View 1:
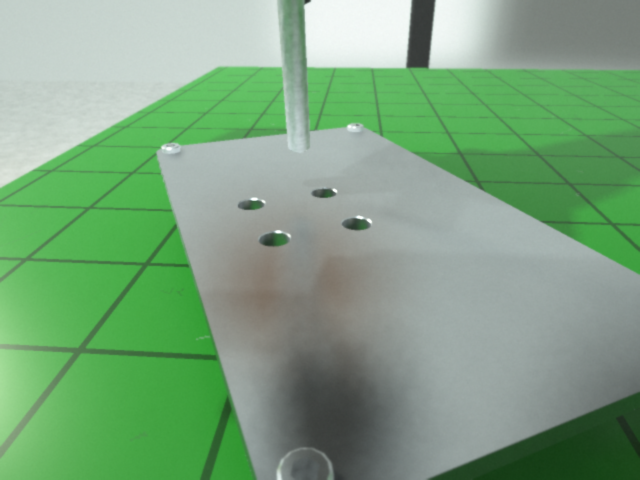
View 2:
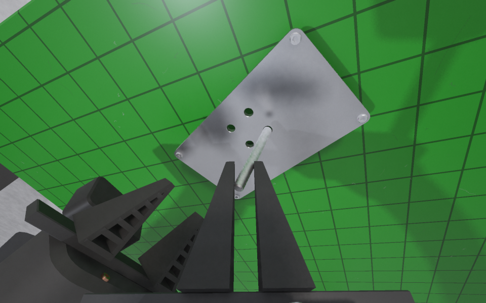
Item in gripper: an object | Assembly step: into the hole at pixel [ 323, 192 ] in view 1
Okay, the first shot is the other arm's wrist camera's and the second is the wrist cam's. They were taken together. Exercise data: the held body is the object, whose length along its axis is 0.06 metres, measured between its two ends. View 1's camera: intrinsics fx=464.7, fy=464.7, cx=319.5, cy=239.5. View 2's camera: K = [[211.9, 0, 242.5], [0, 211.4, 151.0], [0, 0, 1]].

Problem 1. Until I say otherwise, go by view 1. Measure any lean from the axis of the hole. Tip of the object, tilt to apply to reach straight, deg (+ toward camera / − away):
14°
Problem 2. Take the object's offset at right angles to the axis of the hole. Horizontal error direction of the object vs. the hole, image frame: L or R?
L
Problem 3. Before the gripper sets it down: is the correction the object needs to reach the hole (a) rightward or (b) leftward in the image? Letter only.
a
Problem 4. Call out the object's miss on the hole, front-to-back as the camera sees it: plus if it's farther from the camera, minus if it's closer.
+4 mm
